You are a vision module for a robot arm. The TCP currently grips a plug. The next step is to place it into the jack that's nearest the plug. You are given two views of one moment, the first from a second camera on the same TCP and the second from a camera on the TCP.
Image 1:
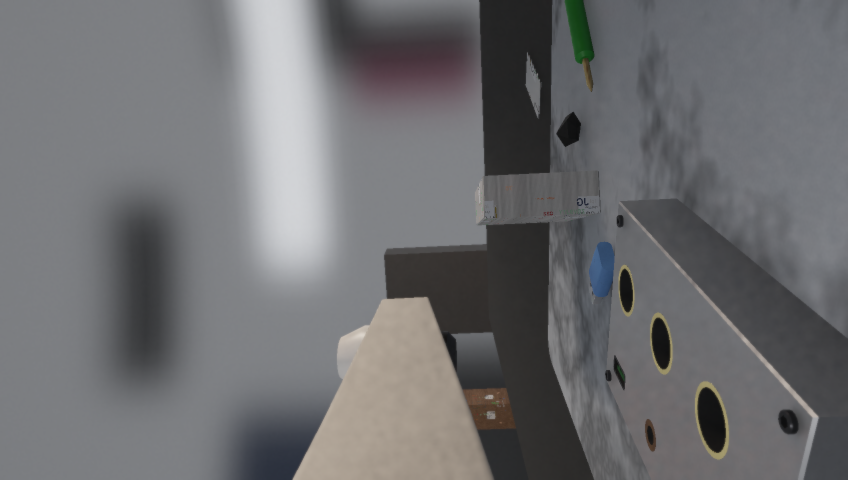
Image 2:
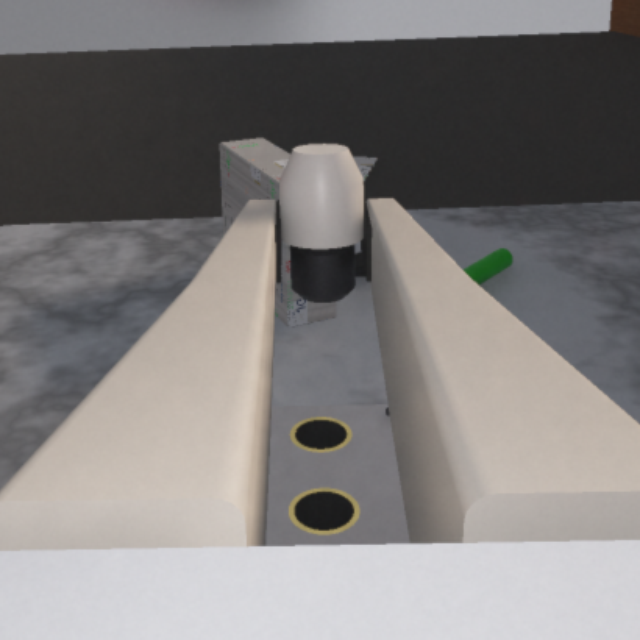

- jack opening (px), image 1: (660, 343)
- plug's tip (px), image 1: (455, 356)
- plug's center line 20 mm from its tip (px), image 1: (388, 357)
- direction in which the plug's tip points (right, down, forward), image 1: [0.99, -0.03, -0.10]
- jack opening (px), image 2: (324, 510)
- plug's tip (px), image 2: (323, 294)
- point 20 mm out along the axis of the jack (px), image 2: (323, 441)
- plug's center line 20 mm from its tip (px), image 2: (321, 210)
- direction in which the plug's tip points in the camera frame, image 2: [0.02, 0.98, 0.21]
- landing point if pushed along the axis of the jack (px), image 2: (325, 518)
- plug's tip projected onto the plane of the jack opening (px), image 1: (664, 348)
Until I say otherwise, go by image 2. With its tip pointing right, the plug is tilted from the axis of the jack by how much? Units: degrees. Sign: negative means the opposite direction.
1
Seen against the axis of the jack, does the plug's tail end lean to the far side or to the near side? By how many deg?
4° to the far side
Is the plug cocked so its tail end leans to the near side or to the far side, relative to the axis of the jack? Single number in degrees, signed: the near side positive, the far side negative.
-4
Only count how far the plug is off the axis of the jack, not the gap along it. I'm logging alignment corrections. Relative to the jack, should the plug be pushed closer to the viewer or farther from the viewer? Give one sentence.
It should be pushed farther from the viewer.
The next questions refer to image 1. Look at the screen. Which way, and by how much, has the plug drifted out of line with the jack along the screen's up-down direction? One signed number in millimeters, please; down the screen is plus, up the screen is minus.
+1.6 mm
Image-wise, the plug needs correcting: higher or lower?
Higher
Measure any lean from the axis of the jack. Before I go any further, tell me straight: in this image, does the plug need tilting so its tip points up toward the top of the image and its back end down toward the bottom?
Yes
